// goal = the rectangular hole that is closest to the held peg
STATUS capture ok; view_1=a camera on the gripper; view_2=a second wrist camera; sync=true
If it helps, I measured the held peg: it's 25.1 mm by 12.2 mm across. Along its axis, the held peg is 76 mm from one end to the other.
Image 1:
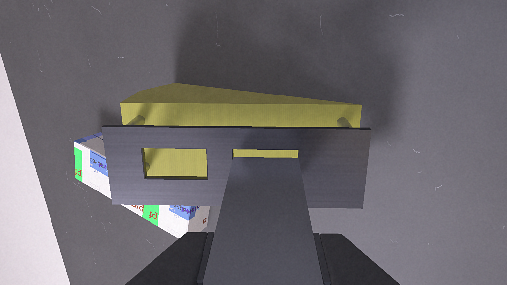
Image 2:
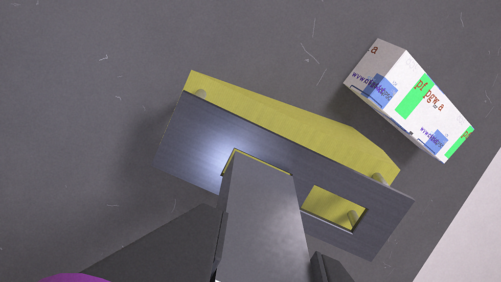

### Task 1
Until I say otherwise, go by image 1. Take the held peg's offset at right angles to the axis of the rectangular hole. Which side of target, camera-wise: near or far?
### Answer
Far.
